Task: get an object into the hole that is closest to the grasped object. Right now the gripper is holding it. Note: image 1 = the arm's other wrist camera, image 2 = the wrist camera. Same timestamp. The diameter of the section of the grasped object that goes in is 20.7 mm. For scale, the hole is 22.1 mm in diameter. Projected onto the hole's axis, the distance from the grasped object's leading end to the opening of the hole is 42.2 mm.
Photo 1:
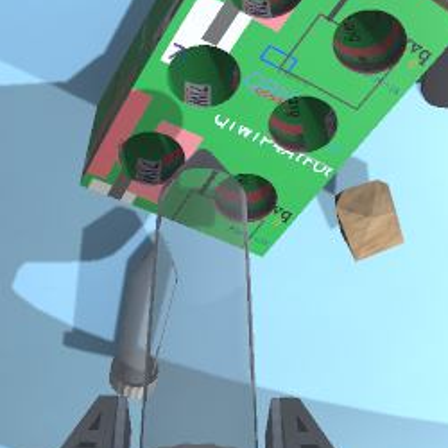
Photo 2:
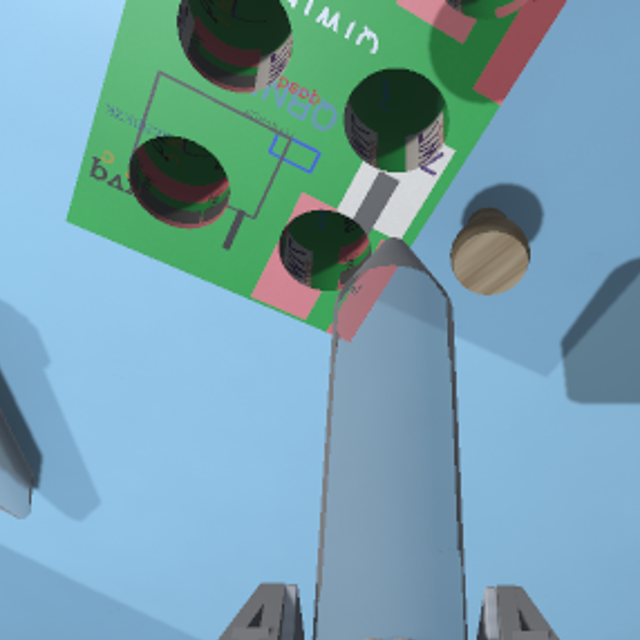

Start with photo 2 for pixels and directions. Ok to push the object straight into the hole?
Yes. It's lined up and straight, so guide it straight in.
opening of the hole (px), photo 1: (203, 76)
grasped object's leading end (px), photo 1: (203, 156)
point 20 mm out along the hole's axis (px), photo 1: (203, 111)
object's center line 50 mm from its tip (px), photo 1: (200, 301)
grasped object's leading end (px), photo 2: (394, 249)
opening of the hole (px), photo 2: (396, 122)
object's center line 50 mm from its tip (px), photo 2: (392, 452)
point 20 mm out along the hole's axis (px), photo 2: (395, 178)
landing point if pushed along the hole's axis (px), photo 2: (395, 124)
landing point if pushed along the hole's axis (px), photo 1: (204, 76)
